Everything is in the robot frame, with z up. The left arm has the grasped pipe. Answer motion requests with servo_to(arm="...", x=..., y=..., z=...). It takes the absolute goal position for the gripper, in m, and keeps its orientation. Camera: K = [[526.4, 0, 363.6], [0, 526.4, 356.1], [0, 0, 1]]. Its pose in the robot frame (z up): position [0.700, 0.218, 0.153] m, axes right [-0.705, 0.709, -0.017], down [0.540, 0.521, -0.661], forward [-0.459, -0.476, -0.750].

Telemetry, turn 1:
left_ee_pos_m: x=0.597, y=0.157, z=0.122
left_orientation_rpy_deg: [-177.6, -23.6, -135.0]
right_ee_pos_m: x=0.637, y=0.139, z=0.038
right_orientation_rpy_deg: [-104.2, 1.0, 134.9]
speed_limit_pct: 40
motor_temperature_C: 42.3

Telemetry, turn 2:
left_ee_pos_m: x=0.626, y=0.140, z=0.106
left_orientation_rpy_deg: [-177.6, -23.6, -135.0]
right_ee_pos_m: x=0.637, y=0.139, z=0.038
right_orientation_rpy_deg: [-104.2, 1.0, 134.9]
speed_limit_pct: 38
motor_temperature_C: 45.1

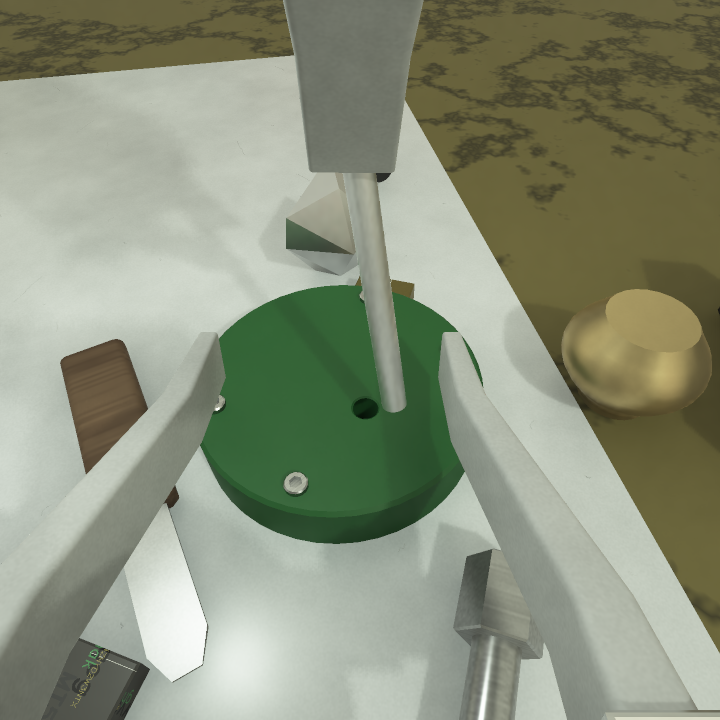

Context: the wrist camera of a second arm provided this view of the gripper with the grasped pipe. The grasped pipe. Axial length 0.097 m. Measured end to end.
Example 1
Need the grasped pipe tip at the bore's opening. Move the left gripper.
servo_to(arm="left", x=0.624, y=0.127, z=0.090)
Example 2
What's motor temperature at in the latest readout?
45.1 C
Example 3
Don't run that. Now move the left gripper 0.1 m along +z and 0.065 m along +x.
servo_to(arm="left", x=0.691, y=0.140, z=0.206)
